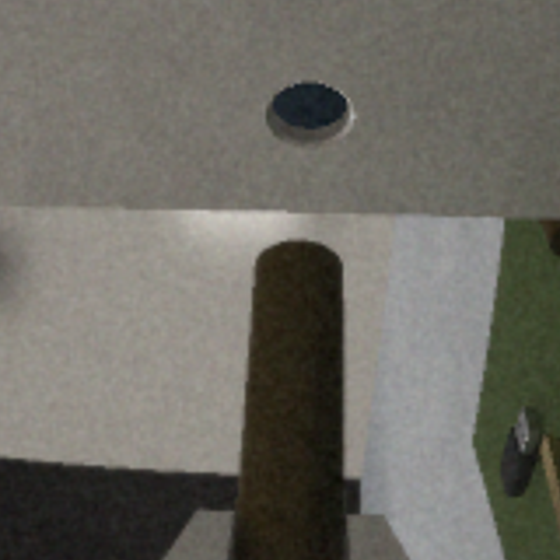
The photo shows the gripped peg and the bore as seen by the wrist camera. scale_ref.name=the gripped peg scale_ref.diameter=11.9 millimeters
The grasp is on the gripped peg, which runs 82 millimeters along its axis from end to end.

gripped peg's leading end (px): (298, 269)
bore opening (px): (309, 116)
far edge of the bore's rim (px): (309, 145)
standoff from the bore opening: 34.2 mm
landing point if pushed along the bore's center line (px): (302, 101)
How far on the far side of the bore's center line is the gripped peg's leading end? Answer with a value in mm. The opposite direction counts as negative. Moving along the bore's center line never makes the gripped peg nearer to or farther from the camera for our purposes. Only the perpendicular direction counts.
-3.2
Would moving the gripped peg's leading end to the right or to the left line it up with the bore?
right
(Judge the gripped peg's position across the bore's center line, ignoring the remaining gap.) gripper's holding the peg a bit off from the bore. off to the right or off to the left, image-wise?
to the left
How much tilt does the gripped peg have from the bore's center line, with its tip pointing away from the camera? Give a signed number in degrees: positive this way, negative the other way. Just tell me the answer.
2
